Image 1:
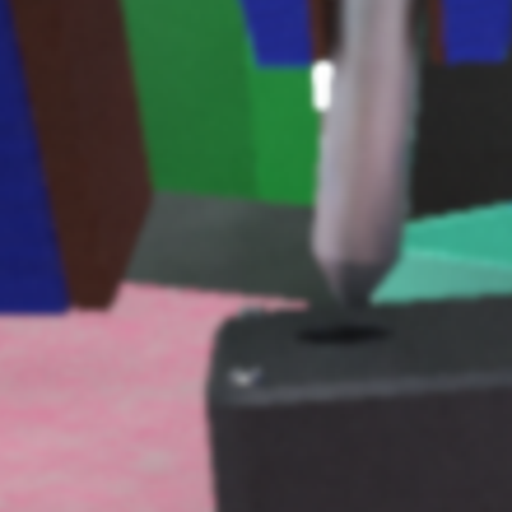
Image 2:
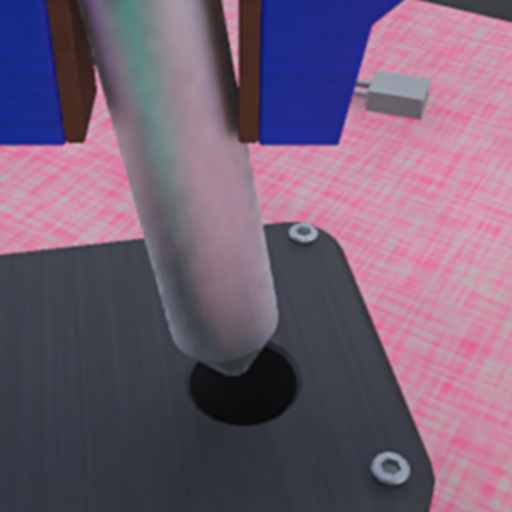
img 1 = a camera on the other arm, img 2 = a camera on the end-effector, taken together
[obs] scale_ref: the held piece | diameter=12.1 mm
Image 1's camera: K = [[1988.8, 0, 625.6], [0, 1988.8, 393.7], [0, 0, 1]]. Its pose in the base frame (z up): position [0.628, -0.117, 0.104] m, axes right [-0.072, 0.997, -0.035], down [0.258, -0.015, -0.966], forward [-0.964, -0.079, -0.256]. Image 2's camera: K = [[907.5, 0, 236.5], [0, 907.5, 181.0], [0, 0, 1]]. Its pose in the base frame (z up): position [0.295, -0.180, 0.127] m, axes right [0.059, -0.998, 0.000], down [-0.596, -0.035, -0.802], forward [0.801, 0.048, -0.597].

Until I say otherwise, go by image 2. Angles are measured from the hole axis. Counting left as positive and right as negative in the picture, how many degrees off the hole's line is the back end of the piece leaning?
8.8°
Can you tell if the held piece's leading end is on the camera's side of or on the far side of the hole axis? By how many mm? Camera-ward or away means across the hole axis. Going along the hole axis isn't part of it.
1.0 mm to the camera's side
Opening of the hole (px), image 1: [346, 332]
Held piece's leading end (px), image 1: [353, 304]
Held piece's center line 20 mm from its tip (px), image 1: [365, 159]
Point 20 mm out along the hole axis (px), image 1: [336, 187]
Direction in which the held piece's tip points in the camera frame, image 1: [-0.12, 0.96, 0.26]
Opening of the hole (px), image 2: [243, 378]
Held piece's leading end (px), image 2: [234, 364]
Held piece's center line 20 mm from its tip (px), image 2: [204, 232]
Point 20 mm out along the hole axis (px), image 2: [244, 251]
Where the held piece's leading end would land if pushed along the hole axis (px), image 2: [234, 385]
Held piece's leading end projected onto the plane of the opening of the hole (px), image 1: [355, 330]
